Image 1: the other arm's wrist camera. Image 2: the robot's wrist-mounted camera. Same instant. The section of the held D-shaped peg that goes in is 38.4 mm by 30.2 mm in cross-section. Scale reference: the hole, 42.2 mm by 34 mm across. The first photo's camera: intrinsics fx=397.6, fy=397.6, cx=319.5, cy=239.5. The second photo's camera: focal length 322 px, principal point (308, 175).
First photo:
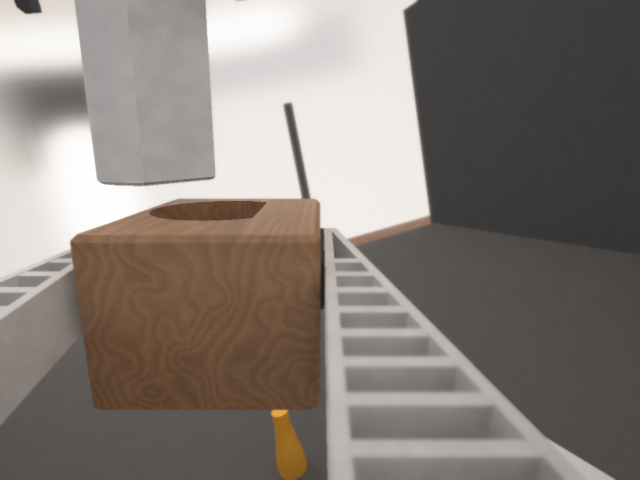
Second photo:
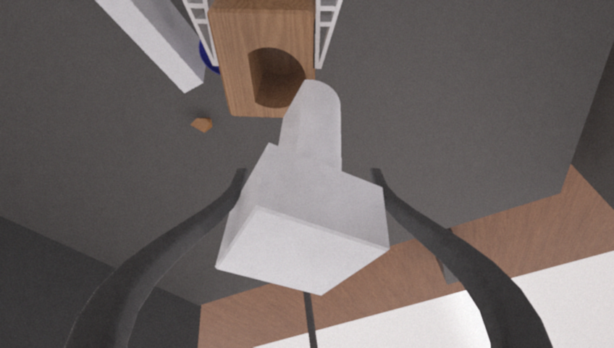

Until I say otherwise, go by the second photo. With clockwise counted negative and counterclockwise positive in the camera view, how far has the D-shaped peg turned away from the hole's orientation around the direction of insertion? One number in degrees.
-27°

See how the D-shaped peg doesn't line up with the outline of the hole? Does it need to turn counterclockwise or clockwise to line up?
counterclockwise

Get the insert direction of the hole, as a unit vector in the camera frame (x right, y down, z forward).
[0.05, -0.75, 0.66]

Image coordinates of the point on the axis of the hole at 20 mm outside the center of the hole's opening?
(267, 99)

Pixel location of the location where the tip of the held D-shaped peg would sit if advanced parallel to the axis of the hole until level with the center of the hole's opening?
(310, 98)

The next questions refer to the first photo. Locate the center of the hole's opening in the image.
(220, 209)

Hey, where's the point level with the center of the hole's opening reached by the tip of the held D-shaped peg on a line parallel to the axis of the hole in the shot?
(162, 203)

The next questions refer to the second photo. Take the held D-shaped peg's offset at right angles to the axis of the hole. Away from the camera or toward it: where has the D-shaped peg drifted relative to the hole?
Away from it

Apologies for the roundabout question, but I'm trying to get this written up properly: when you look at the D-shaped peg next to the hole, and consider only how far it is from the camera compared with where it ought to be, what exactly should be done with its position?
Move it closer to the camera

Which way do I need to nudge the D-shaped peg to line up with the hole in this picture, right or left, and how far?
Left, 25.2 mm

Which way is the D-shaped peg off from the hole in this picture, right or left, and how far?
Right, 25.2 mm

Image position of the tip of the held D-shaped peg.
(309, 105)

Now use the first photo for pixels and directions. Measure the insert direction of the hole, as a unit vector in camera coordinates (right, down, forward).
[0.00, 0.97, 0.22]

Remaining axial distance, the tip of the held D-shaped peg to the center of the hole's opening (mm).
7.8 mm

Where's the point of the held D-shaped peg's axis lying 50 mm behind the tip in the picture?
(146, 22)

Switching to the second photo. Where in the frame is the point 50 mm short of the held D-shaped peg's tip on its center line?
(304, 163)

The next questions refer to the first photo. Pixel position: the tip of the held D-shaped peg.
(160, 181)

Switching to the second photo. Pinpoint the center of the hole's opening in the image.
(272, 80)

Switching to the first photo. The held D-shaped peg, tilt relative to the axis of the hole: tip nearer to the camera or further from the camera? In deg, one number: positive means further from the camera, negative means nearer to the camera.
0
